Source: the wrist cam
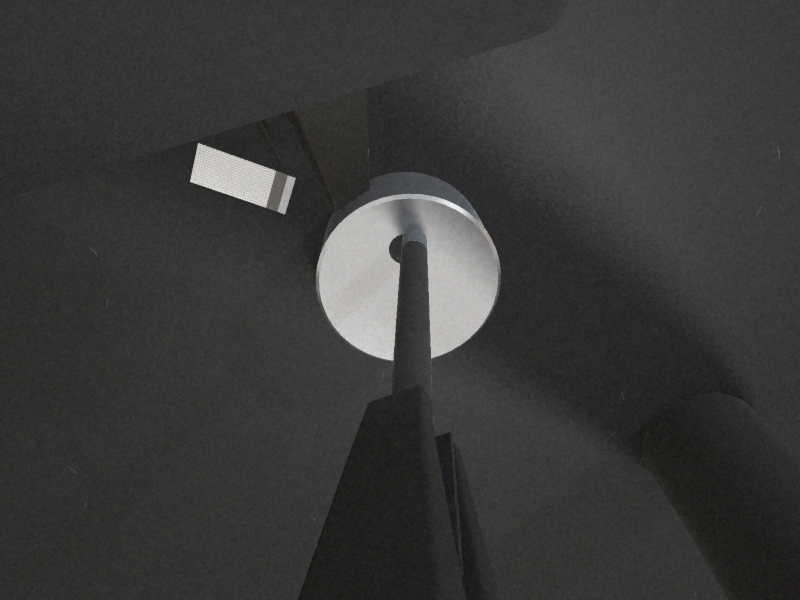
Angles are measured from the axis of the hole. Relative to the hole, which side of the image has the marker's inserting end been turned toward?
Right
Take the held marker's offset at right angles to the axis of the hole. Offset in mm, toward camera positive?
4.5 mm
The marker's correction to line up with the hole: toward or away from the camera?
Away
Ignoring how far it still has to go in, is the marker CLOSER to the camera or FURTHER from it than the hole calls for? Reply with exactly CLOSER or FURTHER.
CLOSER
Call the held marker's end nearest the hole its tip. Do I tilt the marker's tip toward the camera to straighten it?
No.
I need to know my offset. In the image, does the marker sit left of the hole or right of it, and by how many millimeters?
Right of it, 4.9 mm
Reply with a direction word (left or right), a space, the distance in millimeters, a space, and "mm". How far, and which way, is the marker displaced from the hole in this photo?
right 4.9 mm
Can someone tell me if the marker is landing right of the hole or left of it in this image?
It's landing right of it.
